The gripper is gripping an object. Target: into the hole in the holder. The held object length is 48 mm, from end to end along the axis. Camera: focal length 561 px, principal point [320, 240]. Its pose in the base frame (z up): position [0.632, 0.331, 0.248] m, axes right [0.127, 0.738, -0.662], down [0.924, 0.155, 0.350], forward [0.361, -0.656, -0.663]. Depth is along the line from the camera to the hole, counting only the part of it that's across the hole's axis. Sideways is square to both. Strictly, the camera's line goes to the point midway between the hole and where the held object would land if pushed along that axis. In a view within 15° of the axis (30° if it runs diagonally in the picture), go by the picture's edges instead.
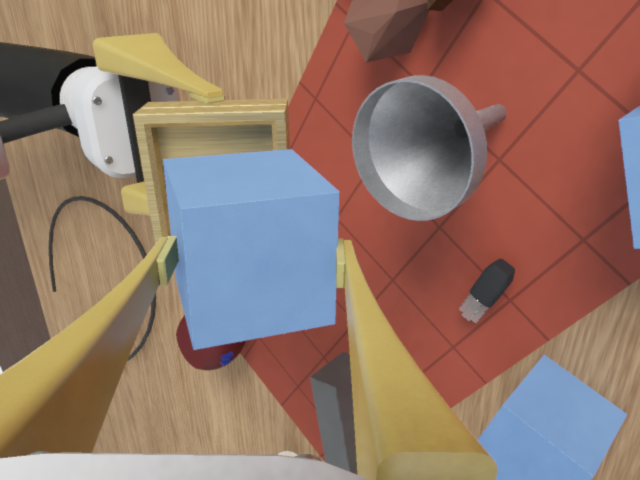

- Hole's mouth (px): [216, 184]
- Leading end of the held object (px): [232, 213]
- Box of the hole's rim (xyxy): [149, 125, 278, 238]
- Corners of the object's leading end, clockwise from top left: [163, 159], [291, 149], [292, 260], [175, 277]
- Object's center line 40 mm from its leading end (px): [259, 260]
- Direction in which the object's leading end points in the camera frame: [-0.33, -0.40, 0.86]
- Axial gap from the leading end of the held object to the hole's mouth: 31.4 mm
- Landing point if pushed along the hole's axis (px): [242, 184]
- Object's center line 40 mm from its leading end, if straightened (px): [214, 266]

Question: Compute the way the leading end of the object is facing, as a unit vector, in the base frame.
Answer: [-0.10, -0.87, -0.48]

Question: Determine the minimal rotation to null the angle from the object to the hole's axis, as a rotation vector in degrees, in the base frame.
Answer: [19, -2, 0]

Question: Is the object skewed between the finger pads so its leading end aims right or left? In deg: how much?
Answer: Left, 19°

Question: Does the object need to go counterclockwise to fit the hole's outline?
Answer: Yes

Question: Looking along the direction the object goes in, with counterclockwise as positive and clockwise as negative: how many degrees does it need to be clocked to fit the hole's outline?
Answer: 3°

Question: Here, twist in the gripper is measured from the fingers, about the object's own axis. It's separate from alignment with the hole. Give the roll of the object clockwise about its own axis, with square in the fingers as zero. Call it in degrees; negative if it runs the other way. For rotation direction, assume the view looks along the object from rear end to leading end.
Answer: 0

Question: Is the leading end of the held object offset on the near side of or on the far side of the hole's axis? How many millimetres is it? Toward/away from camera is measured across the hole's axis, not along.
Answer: Near side, 4.5 mm

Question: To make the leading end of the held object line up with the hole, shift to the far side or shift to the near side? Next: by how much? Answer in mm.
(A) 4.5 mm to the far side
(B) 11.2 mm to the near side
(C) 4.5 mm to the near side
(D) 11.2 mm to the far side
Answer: A

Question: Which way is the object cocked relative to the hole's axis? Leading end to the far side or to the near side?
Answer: Far side

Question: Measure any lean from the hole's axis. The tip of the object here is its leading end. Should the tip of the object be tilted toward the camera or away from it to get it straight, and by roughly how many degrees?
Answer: Toward the camera, 9°

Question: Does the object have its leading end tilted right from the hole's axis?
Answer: No
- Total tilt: 19°
